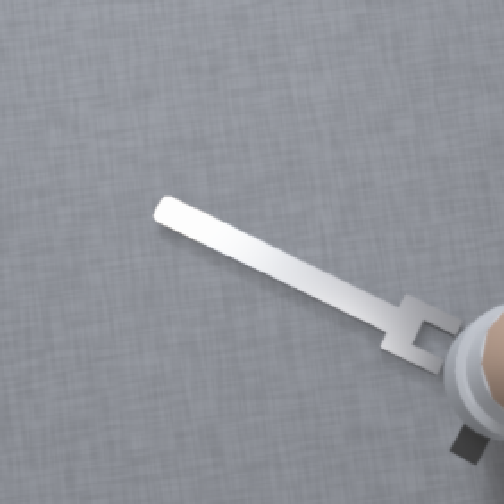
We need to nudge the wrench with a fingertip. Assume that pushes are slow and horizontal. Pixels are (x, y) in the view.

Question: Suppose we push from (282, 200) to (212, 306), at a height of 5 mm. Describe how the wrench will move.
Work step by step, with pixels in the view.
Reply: In the view, it goes mostly down.
The center of mass is at (316, 284).
The push's line passes left of the center of mass.
Pushing down, left of the center of mass, turns it counterclockwise.
Answer: It slides, and turns counterclockwise by about 30° (seen from above).
